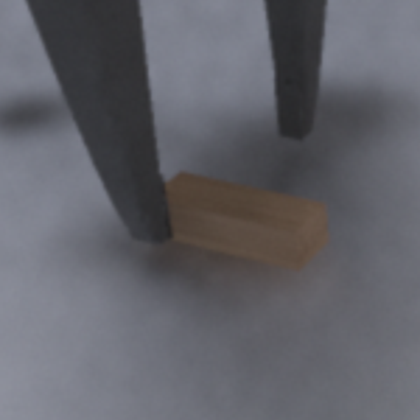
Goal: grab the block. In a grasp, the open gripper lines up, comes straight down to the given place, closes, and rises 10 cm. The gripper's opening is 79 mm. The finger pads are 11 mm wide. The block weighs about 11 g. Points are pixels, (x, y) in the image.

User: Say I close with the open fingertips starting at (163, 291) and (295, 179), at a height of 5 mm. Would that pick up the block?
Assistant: Yes
